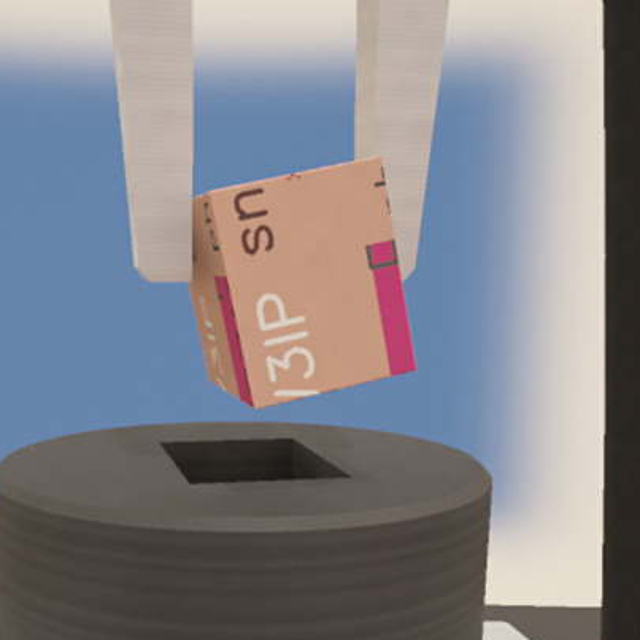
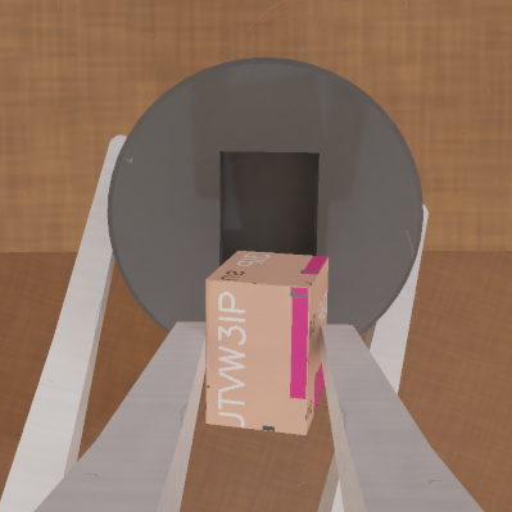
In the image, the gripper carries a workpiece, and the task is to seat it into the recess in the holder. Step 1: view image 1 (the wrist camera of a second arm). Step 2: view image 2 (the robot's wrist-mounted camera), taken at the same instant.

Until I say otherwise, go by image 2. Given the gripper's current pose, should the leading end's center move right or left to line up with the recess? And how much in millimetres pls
Left, 2.6 mm
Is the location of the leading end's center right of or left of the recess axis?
Right
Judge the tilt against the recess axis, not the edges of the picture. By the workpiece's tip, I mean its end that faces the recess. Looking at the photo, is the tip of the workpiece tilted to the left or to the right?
To the right.
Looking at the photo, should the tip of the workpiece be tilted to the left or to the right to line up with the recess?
To the left.
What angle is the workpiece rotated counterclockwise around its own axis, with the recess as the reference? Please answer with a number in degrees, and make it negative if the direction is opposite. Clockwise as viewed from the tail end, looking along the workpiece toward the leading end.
0
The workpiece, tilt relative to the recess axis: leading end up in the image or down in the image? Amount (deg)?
0°
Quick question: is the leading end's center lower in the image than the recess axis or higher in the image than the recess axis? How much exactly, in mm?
Lower, 16.7 mm
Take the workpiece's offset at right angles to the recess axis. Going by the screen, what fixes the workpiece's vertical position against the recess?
Bring it higher
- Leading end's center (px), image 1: (303, 376)
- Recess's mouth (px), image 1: (247, 458)
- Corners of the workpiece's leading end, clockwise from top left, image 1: (209, 382), (340, 350), (416, 370), (254, 410)
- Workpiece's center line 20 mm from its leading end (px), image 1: (268, 199)
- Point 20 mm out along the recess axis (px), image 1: (248, 305)
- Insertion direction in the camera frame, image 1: [-0.01, 0.98, 0.21]
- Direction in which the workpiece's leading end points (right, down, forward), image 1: [0.20, 0.95, 0.24]
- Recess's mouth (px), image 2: (268, 220)
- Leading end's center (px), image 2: (281, 318)
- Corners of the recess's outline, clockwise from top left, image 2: (220, 151), (319, 152), (315, 287), (219, 285)
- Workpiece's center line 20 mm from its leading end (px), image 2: (258, 354)
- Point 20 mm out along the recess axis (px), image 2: (268, 242)
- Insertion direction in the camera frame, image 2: [0.02, -0.18, 0.98]
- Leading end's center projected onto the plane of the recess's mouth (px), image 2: (280, 298)
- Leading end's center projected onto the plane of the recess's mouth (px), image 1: (300, 484)
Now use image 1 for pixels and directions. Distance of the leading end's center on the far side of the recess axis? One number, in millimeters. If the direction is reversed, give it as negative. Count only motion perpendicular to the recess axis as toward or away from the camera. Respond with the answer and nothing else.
-15.5
